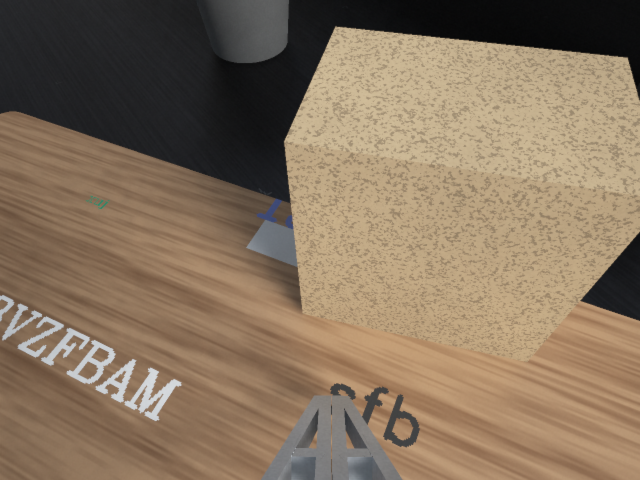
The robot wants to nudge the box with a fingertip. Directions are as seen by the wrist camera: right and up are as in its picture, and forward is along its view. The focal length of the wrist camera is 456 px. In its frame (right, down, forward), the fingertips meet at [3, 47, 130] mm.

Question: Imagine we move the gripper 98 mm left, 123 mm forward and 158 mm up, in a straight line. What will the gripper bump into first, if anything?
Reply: Nothing

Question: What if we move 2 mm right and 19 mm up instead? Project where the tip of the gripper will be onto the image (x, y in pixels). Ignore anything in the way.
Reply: [339, 337]
